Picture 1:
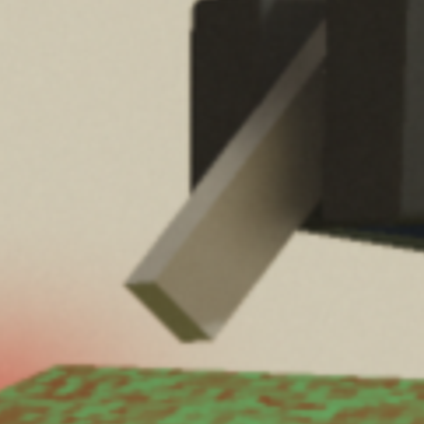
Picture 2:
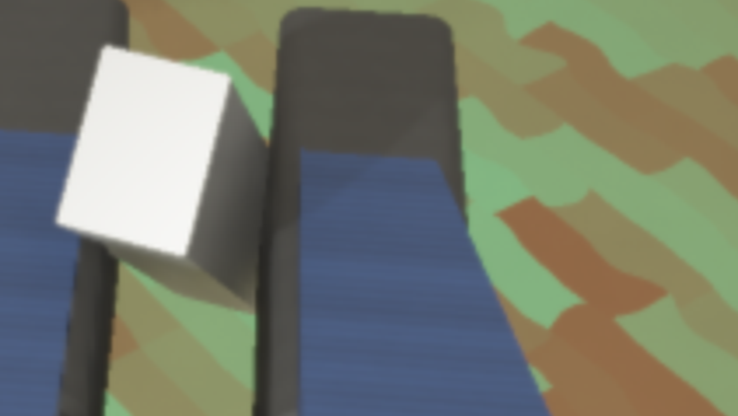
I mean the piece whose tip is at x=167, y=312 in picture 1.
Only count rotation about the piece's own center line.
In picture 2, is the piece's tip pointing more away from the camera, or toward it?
Away
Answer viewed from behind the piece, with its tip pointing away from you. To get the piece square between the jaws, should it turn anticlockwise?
Yes
